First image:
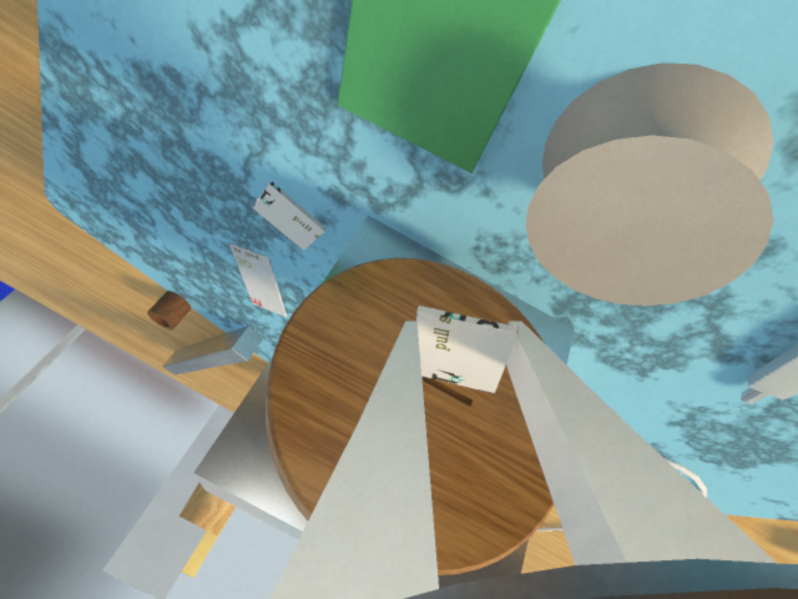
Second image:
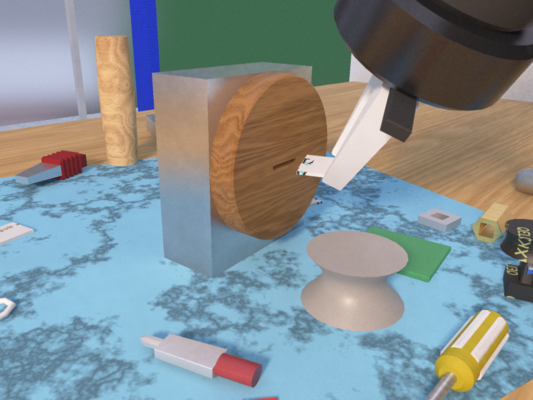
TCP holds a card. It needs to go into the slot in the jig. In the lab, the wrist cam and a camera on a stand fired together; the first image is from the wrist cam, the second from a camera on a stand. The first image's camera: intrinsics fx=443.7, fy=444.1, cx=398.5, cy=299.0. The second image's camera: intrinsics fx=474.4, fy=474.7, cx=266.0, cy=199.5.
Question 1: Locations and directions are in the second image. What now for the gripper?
Tilt the card's back end 6 deg down in the image and 17 deg closer to the camera, pivoting on its leading end. Roll it 8 deg clockwise, as seen from its back end. Move the card 0.21 cm down in the image and 0.18 cm farther from the camera. Then slide it straight in.
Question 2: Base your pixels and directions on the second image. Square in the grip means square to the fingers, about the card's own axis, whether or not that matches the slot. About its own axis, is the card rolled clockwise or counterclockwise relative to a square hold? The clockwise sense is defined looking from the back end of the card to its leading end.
Clockwise
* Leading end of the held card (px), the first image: (453, 380)
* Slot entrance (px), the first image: (438, 385)
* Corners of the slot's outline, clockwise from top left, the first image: (406, 363), (472, 399), (470, 406), (403, 370)
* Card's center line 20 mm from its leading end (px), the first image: (461, 345)
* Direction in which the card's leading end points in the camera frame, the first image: [0.00, 0.60, 0.80]
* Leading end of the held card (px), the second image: (301, 164)
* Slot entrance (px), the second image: (284, 163)
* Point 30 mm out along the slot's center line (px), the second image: (328, 173)
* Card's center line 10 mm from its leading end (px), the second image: (318, 165)
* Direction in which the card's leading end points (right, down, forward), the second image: [-0.95, -0.13, 0.29]
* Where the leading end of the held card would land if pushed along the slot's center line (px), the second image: (284, 160)
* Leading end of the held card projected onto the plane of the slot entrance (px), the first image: (438, 393)
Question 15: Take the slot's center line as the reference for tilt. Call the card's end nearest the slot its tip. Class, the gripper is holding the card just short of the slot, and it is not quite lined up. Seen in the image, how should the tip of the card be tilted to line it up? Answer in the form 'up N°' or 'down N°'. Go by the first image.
up 7°
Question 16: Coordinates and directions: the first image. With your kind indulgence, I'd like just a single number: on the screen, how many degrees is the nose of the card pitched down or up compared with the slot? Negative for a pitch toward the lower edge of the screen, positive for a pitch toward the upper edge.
-7°
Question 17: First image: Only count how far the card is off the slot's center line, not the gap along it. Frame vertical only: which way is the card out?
Toward the bottom
